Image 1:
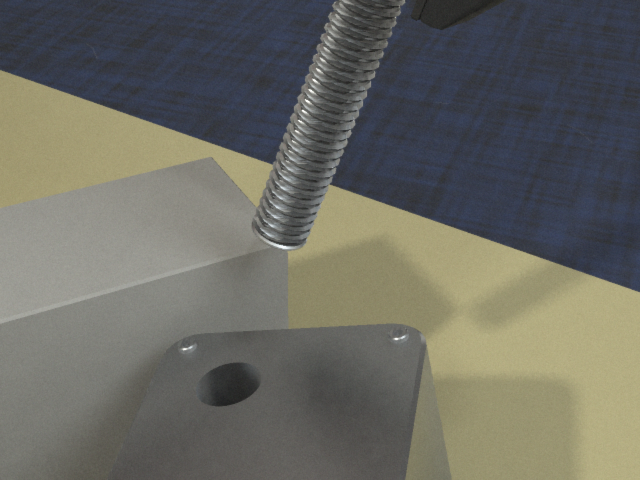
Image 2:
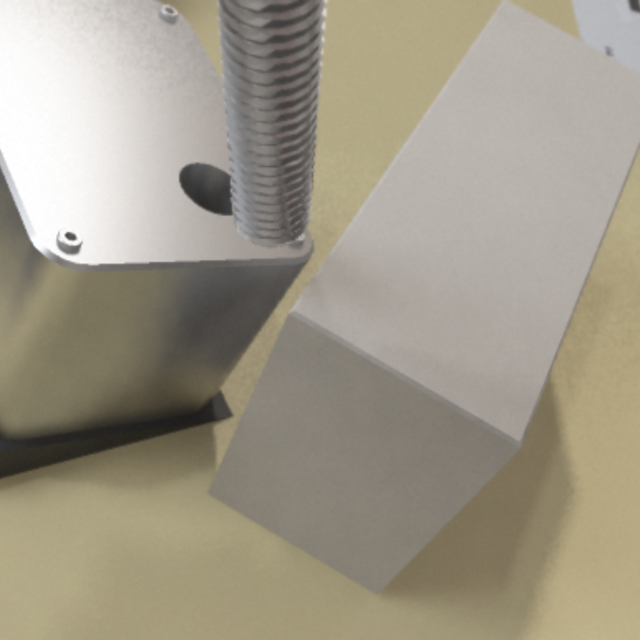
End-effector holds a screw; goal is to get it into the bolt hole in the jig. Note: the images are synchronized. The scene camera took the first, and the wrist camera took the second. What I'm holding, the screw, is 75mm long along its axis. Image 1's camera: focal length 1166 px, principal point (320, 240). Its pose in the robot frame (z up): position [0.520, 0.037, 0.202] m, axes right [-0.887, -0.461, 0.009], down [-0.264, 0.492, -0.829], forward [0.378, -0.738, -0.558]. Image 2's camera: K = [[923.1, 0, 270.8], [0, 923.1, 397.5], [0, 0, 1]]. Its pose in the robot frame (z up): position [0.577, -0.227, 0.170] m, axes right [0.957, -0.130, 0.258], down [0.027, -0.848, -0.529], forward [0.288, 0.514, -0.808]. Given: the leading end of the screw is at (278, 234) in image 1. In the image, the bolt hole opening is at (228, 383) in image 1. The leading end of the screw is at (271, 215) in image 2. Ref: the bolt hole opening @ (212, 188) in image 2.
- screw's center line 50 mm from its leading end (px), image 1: (365, 11)
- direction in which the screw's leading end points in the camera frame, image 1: [-0.33, 0.79, 0.51]
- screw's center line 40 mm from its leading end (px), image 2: (271, 14)
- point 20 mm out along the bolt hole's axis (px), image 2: (259, 100)
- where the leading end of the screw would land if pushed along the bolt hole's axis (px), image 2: (223, 294)
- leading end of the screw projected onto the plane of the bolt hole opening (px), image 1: (296, 307)
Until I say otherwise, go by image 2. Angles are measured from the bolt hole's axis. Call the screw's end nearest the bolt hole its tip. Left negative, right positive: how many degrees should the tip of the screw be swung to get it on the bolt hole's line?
-17.8°
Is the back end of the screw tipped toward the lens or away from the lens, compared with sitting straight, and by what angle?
Toward the lens, 25.1°
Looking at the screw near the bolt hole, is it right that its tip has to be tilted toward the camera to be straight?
Yes
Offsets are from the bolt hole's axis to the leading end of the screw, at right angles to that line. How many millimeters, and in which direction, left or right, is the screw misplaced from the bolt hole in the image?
10.5 mm, right
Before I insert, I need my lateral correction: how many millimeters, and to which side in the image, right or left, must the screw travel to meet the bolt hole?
10.5 mm, left
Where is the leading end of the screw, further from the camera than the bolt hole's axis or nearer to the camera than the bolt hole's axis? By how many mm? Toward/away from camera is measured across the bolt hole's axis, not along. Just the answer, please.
nearer, 23.4 mm
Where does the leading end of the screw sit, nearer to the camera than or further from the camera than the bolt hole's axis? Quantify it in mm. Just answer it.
nearer, 23.4 mm
